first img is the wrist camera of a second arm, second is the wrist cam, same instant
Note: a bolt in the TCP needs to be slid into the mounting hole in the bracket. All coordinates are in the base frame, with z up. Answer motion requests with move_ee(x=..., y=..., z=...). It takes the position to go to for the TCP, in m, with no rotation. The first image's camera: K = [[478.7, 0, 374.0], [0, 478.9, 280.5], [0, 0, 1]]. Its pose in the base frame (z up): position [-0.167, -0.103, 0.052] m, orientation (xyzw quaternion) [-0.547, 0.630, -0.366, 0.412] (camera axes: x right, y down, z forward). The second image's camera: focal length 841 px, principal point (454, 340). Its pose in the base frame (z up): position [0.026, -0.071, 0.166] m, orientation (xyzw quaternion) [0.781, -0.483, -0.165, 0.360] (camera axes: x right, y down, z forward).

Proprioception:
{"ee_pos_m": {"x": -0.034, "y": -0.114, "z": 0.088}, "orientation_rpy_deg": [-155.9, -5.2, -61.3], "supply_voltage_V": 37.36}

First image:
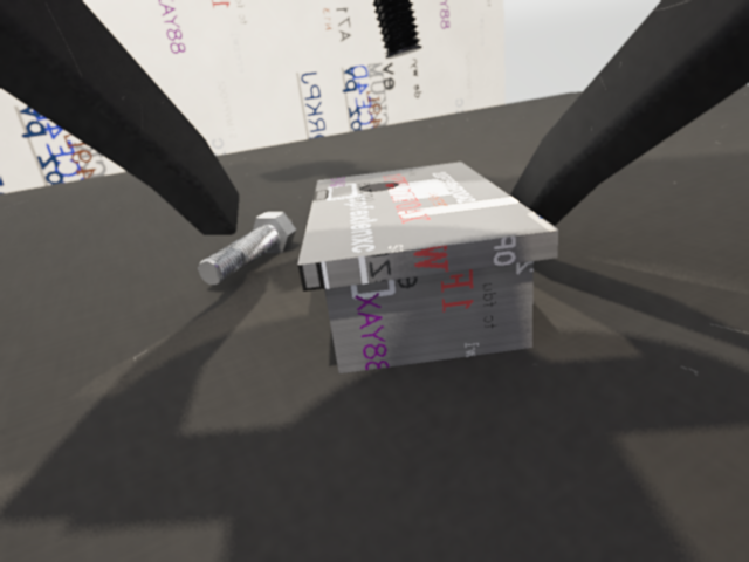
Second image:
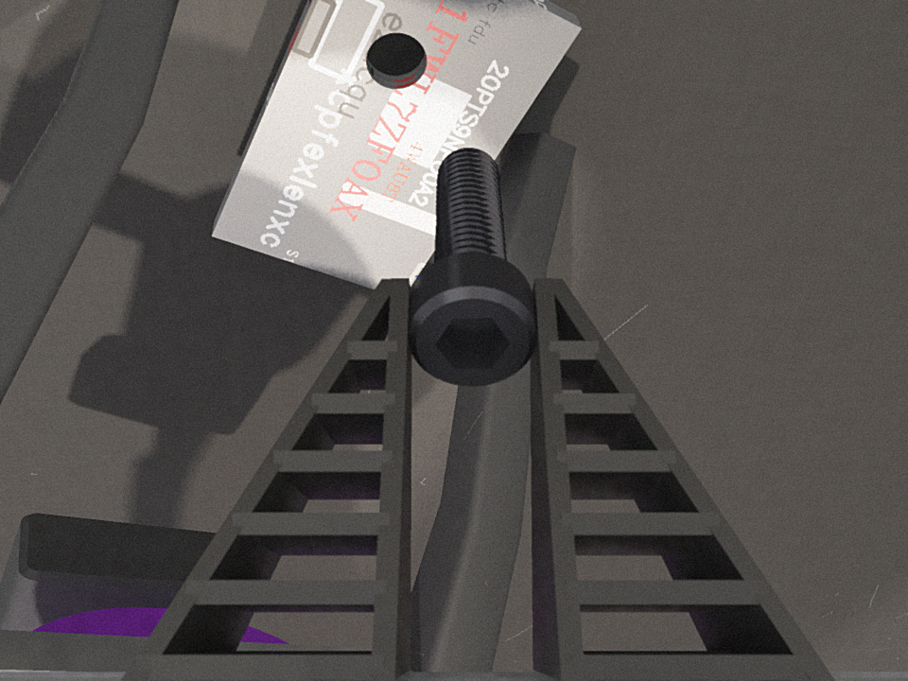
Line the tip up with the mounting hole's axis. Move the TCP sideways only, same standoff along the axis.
move_ee(x=-0.036, y=-0.104, z=0.088)
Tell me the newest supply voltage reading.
37.36 V
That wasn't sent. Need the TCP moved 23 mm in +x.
move_ee(x=-0.011, y=-0.114, z=0.088)
